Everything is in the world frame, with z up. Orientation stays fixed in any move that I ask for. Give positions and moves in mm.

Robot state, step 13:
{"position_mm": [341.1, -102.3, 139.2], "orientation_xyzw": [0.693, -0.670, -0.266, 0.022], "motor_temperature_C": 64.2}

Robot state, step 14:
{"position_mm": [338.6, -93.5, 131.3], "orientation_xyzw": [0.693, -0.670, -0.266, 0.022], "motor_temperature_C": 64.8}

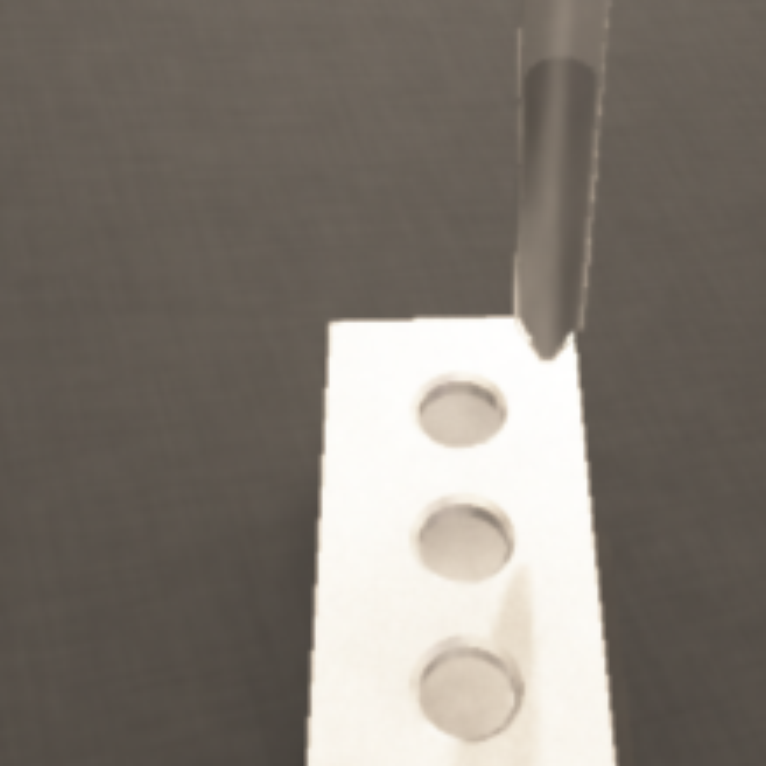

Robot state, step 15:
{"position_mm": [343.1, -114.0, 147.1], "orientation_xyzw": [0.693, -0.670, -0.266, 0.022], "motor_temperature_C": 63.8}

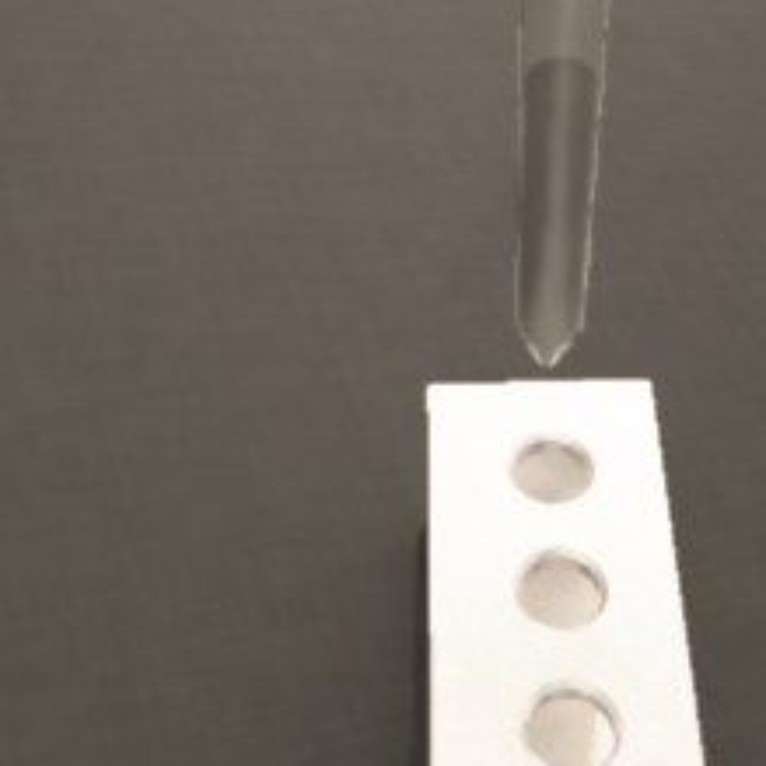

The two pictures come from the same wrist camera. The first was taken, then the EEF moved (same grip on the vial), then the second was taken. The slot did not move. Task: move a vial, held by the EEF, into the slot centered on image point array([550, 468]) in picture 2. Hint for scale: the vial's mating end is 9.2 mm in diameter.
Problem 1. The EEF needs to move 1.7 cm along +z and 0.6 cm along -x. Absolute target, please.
[337.1, -114.0, 164.1]
